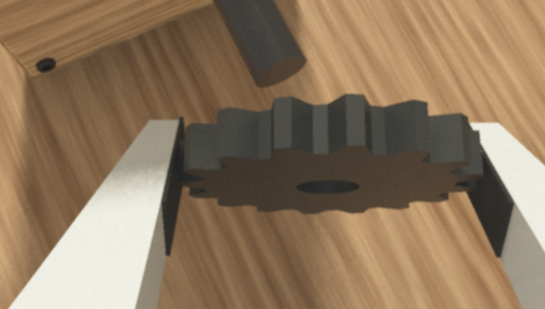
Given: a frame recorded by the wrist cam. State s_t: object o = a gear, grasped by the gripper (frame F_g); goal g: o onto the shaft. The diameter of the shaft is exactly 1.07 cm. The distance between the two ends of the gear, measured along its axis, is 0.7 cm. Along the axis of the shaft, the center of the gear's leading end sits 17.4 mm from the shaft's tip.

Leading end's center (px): (326, 145)
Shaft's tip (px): (281, 72)
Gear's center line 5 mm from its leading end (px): (327, 173)
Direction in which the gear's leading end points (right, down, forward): [0.00, -0.96, 0.27]
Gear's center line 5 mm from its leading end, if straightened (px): (339, 171)
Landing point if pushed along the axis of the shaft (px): (282, 62)
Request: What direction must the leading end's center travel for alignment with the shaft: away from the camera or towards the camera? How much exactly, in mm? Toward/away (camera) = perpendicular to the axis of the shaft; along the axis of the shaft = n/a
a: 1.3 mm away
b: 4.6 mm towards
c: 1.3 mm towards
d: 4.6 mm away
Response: d
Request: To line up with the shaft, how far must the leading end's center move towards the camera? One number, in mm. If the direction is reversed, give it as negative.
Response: -4.6
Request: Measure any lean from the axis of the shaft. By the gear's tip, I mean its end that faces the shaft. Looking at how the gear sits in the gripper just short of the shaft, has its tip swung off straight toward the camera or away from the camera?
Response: Its tip has swung 7° away from the camera.
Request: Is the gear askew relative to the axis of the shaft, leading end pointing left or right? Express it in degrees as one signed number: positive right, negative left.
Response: 25
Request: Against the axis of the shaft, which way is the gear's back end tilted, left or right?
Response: Left
